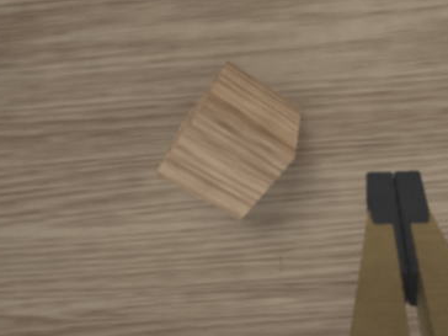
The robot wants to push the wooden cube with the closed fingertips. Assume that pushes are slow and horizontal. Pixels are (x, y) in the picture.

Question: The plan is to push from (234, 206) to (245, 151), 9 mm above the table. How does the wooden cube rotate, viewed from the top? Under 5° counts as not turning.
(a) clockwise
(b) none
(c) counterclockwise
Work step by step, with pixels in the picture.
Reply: In the picture, it goes mostly up.
The center of mass is at (233, 138). Projected to the push's height, it's at (237, 126).
The push's line passes right of the center of mass.
Pushing up, right of the center of mass, turns it counterclockwise.
Answer: c
